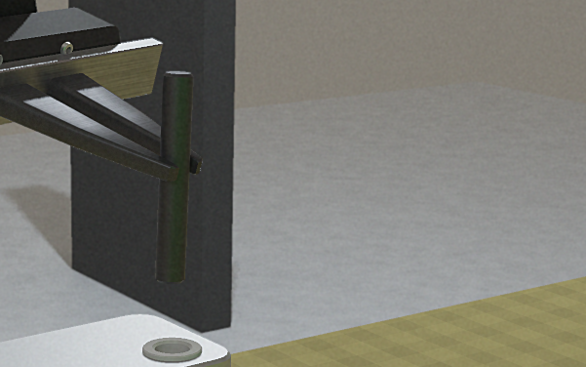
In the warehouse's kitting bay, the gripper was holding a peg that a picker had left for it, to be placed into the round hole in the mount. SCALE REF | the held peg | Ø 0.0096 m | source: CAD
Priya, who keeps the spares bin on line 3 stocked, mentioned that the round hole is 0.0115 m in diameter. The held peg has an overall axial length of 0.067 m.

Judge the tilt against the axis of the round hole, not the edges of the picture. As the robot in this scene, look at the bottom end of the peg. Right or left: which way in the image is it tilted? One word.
left
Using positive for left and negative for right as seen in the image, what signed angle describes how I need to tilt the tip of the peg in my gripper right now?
-2°
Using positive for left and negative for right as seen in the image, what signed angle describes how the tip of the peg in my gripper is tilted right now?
2°
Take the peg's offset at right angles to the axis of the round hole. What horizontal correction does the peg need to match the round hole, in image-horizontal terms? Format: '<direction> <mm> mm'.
right 0.8 mm
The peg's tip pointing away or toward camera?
toward
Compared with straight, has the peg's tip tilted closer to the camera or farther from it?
Closer to the camera.
